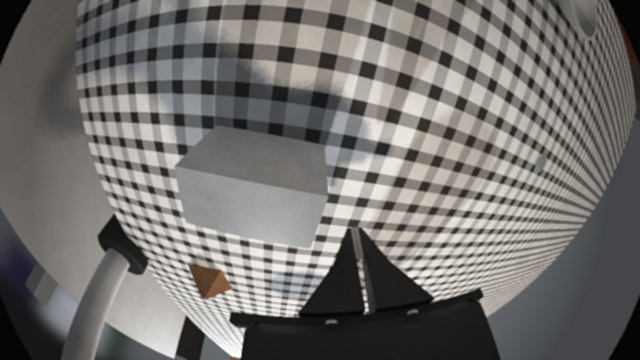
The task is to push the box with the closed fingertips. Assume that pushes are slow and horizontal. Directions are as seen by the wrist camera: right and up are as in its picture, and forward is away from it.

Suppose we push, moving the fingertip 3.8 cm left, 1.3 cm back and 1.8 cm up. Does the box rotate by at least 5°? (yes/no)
no
